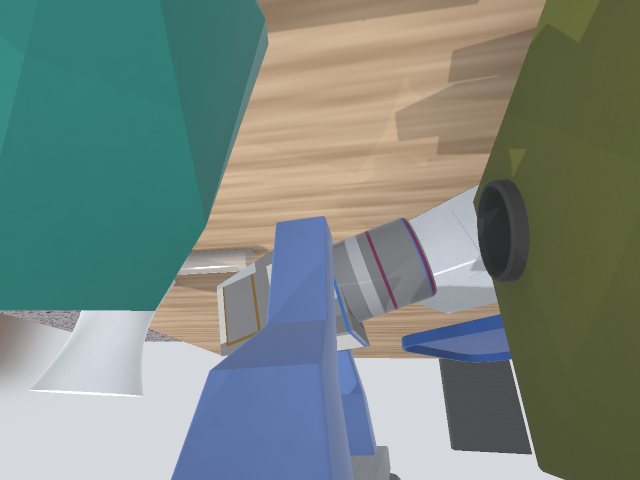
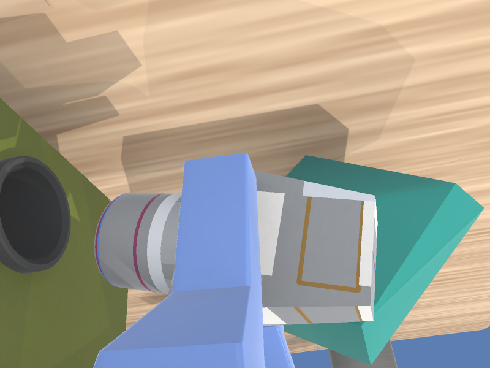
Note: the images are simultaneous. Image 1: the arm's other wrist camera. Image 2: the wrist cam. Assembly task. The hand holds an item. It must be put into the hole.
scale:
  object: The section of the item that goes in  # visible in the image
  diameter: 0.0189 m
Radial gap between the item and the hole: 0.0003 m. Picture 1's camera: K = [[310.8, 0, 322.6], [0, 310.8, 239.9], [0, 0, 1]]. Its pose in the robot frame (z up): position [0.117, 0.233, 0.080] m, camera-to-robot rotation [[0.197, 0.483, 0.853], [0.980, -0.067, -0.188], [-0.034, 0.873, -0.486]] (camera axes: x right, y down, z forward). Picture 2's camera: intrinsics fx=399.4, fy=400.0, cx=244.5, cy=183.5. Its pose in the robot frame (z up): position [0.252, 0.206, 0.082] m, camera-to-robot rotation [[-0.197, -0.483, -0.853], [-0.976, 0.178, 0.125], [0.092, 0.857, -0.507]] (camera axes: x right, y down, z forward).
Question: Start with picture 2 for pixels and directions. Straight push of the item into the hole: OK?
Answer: Not yet. Tilt the item's tail end 11° toward the top of the picture and 14° away from the viewer, pivoting on its tip. Move the item 8.5 mm toward the top of the picture. Then slide it straight in.
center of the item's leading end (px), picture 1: (419, 255)
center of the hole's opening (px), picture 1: (492, 231)
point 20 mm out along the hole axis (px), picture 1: (405, 237)
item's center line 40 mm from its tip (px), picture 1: (260, 314)
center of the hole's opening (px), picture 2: (38, 212)
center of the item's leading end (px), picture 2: (125, 238)
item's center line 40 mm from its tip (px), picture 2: (324, 255)
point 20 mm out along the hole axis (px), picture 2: (128, 195)
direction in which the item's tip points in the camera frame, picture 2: [-0.93, -0.02, 0.36]
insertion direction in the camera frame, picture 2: [-0.98, 0.18, 0.12]
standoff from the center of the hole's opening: 17.7 mm
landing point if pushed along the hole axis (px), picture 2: (45, 252)
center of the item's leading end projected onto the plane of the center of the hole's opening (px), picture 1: (505, 250)
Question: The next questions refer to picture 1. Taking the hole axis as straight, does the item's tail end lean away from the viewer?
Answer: no
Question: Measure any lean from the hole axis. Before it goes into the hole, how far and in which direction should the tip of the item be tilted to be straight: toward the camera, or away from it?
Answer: 2° toward the camera
